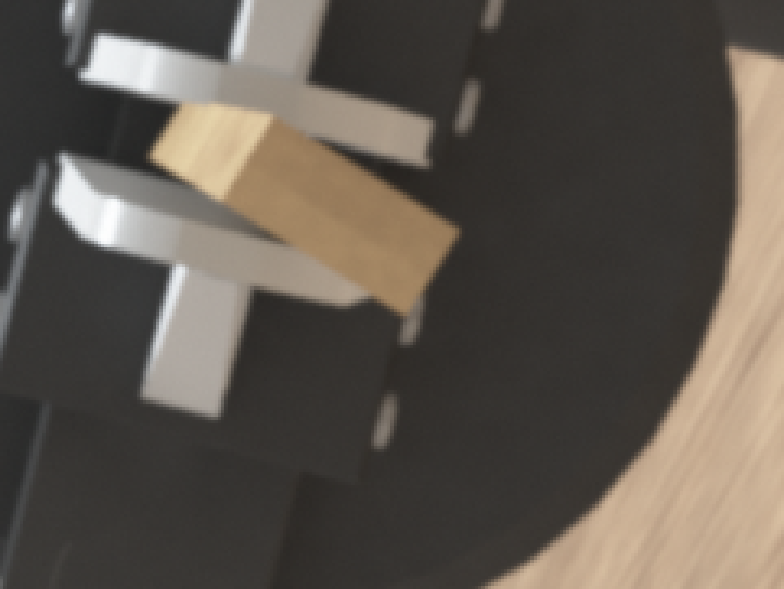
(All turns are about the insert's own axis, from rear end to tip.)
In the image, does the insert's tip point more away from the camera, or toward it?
toward
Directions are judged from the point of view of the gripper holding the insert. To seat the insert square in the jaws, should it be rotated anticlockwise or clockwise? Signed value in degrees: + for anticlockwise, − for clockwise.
-17
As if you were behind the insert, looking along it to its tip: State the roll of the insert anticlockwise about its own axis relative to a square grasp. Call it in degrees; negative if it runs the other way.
17
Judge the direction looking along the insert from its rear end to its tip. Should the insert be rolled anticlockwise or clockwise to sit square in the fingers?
clockwise
